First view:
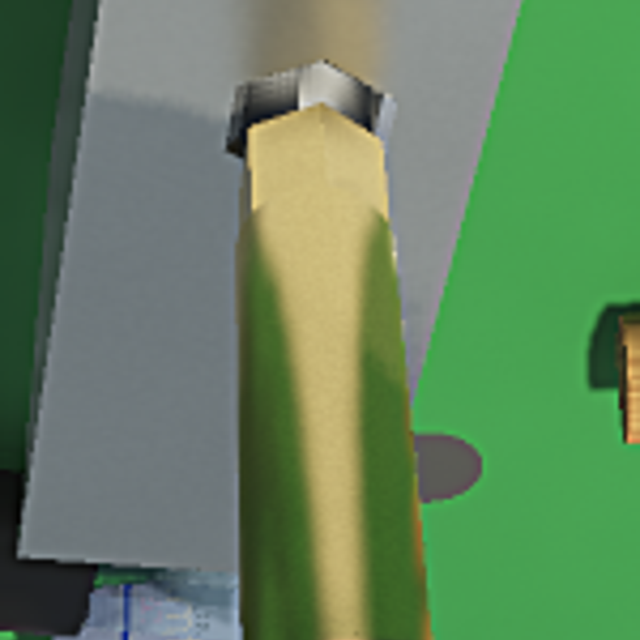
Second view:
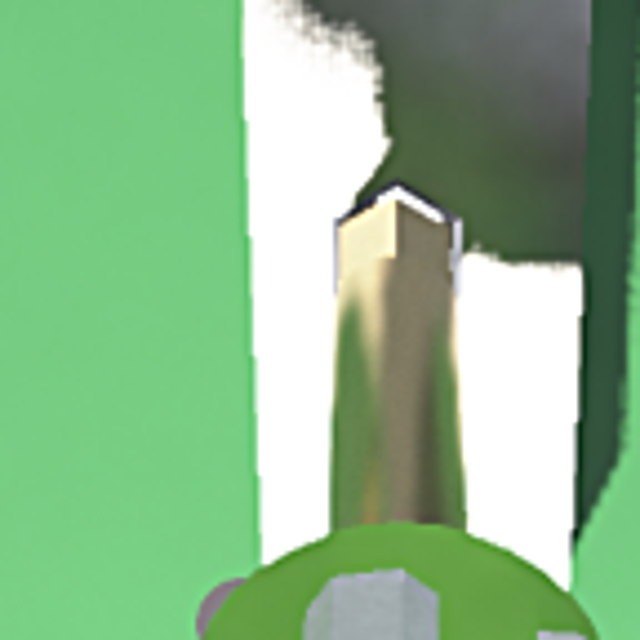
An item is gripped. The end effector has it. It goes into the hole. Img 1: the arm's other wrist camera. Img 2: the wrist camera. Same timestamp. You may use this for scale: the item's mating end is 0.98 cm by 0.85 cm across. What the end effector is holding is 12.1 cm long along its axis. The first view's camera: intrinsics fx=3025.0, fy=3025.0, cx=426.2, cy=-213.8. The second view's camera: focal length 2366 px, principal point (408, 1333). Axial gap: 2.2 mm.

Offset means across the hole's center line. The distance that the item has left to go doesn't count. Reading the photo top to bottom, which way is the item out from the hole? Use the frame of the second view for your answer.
Toward the top
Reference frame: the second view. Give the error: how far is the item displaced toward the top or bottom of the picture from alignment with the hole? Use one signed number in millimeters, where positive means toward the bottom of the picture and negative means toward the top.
-1.0 mm
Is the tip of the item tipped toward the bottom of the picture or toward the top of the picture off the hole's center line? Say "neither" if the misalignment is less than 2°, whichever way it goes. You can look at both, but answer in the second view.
Up
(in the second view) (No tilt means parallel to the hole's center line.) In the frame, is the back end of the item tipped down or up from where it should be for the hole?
down
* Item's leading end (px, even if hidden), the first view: (310, 161)
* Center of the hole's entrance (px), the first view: (310, 125)
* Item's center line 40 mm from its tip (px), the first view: (333, 589)
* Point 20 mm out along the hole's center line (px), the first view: (312, 371)
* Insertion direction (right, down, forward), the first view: [-0.03, -0.64, 0.77]
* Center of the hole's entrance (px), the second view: (396, 261)
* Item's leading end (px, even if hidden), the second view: (395, 254)
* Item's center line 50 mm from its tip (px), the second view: (399, 632)
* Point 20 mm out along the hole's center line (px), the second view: (395, 330)
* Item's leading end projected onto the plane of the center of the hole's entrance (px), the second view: (395, 247)
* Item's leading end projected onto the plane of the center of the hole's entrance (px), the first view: (310, 136)
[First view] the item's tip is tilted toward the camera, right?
no
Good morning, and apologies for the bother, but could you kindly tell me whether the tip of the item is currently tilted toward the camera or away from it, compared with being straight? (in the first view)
Away
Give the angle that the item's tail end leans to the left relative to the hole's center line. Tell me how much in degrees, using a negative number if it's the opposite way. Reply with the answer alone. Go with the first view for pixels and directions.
-1.5
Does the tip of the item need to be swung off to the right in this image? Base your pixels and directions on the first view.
Yes.
